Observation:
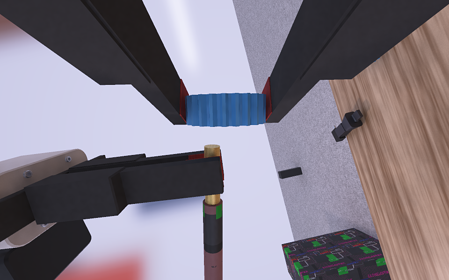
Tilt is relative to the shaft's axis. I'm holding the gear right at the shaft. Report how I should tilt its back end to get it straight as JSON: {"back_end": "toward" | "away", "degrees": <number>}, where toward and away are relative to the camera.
{"back_end": "toward", "degrees": 2}
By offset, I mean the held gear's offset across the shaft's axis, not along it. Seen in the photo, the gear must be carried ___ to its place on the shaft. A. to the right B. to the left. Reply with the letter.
B
